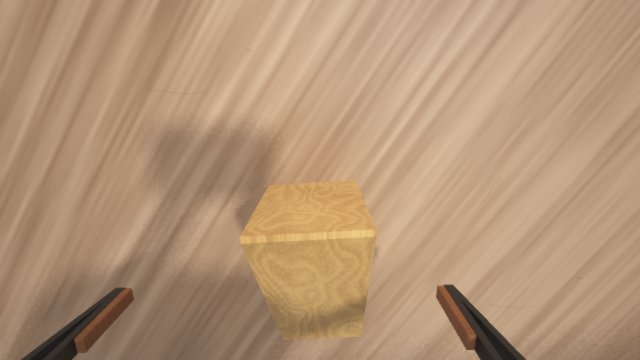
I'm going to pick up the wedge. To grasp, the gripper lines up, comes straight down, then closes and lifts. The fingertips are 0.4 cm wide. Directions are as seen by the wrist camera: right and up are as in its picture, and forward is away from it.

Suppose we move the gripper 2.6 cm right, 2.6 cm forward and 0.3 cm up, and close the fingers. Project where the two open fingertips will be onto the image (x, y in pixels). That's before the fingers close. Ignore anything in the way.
(247, 260) and (483, 258)

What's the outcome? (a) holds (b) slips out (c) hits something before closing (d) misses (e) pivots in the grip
a
